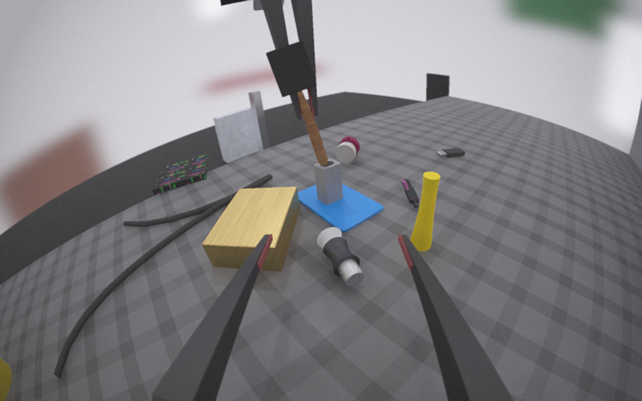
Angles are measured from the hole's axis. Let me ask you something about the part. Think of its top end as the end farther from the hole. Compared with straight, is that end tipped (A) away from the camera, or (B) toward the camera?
B

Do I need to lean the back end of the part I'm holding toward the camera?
No.

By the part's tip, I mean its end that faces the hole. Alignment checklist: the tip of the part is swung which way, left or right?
right

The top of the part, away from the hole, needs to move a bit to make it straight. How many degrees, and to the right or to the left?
11° to the right

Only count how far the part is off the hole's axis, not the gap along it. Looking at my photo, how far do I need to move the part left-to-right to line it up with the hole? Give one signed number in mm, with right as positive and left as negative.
+3.0 mm

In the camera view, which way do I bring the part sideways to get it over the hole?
To the right
